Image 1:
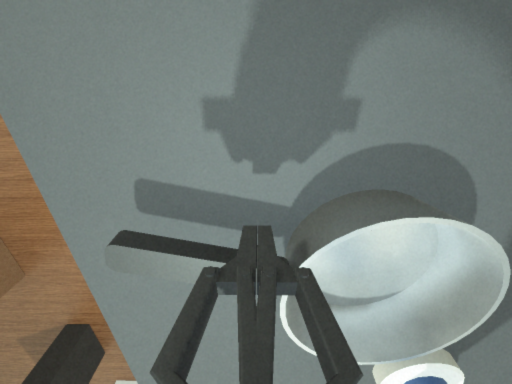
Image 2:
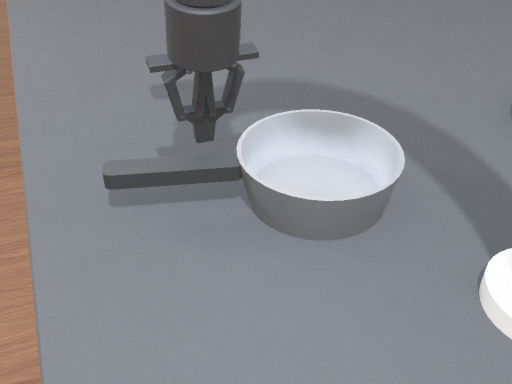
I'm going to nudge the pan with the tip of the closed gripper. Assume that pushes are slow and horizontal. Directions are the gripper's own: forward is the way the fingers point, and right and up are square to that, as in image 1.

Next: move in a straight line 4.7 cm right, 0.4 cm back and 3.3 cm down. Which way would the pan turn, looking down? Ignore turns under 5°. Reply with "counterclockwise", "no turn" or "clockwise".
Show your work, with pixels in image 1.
The push goes from (257, 231) to (332, 275).
In image 1, it goes mostly right.
The center of mass is at (358, 269). Projected to the push's height, it's at (373, 298).
The push's line passes through the center of mass.
Pushing right, through the center of mass, slides it with almost no turn.
Answer: no turn

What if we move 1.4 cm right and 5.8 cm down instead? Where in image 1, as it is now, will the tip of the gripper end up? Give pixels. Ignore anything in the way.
(276, 290)
